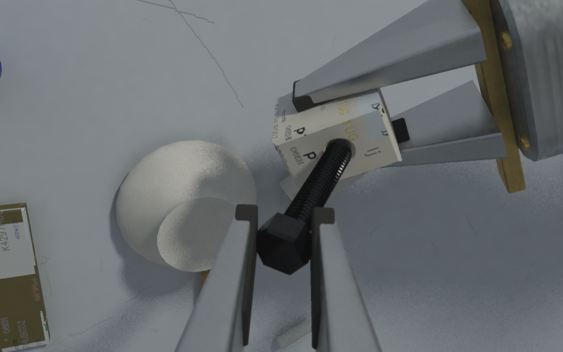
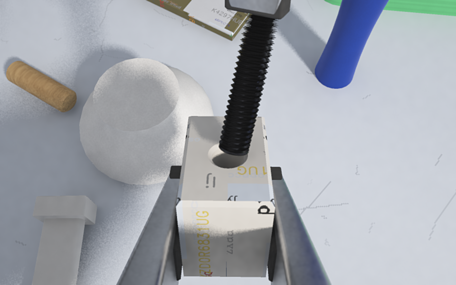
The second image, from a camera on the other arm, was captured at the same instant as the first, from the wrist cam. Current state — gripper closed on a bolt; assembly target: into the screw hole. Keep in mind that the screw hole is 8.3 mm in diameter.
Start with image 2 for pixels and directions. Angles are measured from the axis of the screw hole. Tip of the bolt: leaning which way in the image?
Left
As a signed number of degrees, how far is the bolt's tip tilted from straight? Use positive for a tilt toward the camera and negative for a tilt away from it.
+19°
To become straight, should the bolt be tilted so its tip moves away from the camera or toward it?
It should be tilted so its tip moves away from the camera.
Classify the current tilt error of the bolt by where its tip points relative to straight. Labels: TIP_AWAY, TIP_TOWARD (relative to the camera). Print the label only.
TIP_TOWARD
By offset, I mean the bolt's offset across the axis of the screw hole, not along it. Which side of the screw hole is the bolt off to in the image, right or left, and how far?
Right, 1.3 mm
